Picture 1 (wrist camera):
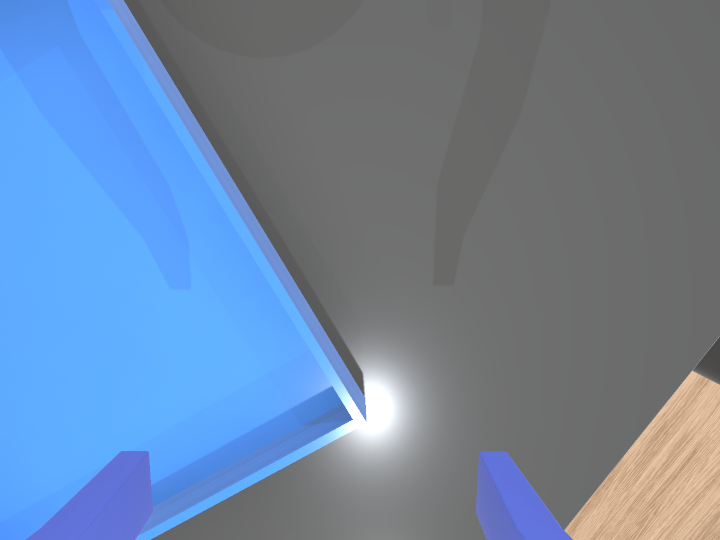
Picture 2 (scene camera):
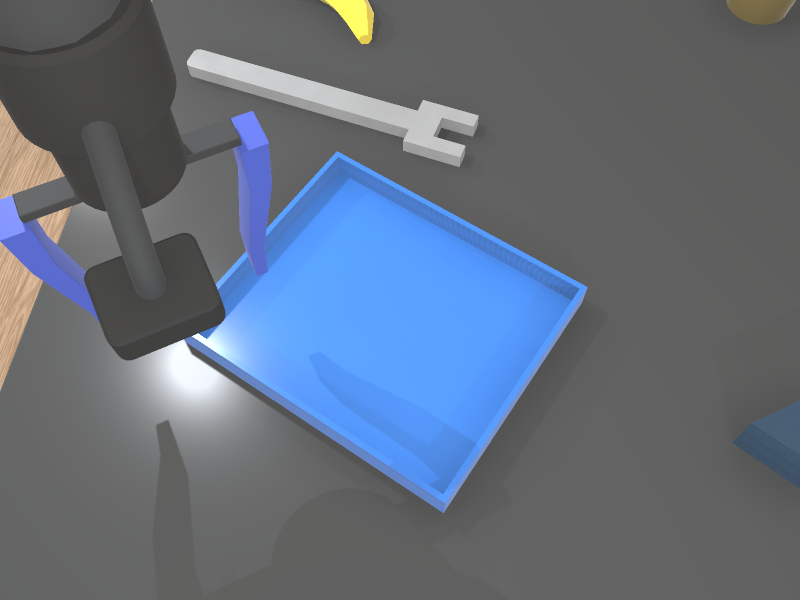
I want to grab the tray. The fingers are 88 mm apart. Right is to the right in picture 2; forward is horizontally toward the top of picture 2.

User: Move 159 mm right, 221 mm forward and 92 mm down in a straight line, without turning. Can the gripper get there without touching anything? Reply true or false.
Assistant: false
